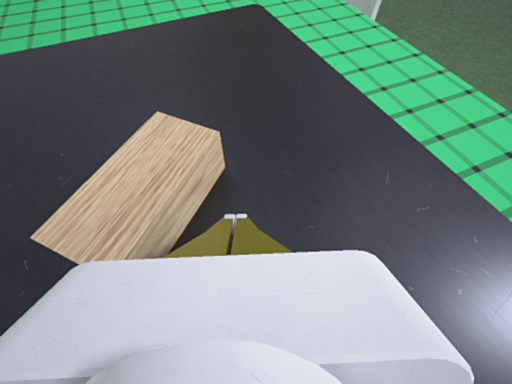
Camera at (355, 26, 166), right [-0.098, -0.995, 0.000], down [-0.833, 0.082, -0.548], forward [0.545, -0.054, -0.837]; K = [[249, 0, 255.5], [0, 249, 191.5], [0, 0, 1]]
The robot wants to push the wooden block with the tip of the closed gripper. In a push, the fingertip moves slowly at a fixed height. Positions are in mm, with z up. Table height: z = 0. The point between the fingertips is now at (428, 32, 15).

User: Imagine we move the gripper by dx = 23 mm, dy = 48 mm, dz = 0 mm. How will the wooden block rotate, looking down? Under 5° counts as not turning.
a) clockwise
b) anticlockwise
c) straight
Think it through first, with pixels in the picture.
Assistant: The push goes from (236, 225) to (166, 202).
In the picture, it goes mostly left.
The center of mass is at (149, 194). Projected to the push's height, it's at (151, 198).
The push's line passes through the center of mass.
Pushing left, through the center of mass, slides it with almost no turn.
Answer: c
